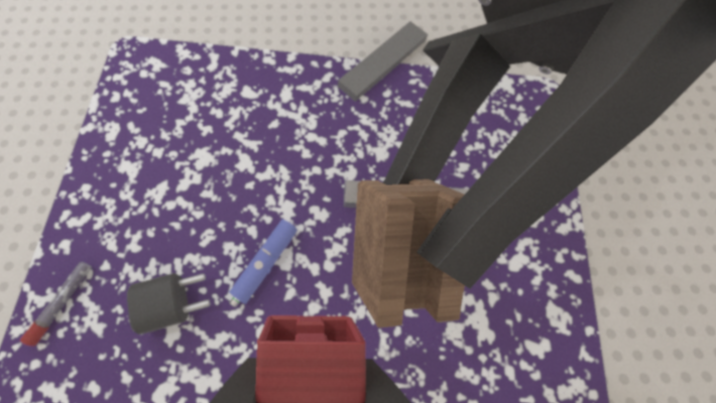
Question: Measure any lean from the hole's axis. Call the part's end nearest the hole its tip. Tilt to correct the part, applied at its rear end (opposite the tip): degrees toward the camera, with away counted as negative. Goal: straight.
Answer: -20°
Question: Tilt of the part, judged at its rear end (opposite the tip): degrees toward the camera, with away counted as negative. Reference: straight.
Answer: 20°
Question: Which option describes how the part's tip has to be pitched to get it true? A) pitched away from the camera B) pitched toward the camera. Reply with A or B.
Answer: B
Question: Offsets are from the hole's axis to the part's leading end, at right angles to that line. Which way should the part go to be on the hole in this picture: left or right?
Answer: left
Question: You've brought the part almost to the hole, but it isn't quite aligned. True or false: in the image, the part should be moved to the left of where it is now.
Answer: True
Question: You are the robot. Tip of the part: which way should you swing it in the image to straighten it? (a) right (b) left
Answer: a
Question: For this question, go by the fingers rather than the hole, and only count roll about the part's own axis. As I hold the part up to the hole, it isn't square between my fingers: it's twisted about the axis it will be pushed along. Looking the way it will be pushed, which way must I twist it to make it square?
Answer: Counterclockwise
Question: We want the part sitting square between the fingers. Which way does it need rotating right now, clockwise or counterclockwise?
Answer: It needs rotating counterclockwise, by 5°.
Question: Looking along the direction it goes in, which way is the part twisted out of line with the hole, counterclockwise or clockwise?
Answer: It's twisted 9° counterclockwise out of line.
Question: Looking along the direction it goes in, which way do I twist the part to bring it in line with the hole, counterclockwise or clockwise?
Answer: Twist it 9° clockwise.
